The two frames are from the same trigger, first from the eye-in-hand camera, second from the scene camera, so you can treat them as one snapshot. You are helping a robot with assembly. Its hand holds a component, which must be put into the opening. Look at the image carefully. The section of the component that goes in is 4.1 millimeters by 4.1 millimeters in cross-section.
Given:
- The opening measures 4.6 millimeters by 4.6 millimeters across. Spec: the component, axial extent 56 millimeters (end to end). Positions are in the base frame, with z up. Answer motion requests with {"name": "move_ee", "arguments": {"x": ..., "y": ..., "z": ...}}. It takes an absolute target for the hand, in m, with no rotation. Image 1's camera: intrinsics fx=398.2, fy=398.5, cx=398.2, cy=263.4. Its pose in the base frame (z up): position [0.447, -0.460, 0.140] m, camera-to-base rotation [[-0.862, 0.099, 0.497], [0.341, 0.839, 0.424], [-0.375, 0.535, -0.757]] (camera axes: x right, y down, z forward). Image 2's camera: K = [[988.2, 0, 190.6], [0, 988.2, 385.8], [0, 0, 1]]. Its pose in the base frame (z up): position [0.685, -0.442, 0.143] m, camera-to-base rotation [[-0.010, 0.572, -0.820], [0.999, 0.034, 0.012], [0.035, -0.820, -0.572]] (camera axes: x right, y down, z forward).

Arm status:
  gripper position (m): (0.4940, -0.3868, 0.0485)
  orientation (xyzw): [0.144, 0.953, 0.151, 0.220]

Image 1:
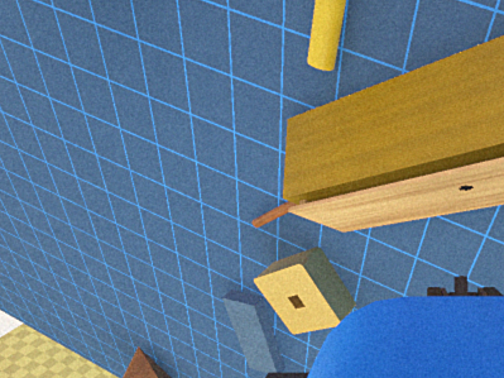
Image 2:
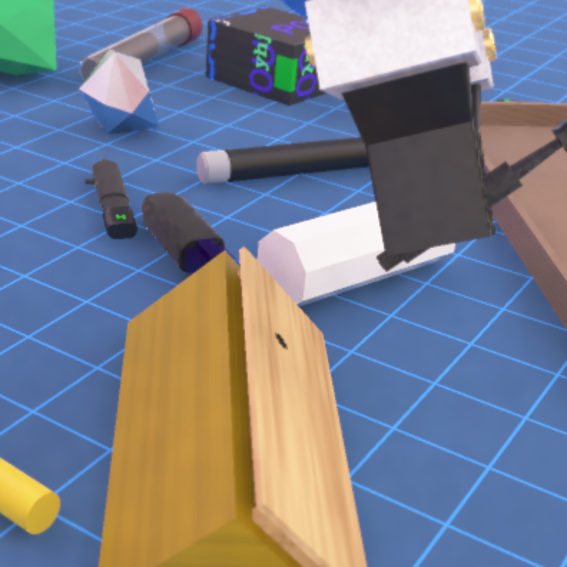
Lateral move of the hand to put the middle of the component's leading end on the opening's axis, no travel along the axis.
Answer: {"name": "move_ee", "arguments": {"x": 0.4923, "y": -0.3850, "z": 0.0465}}
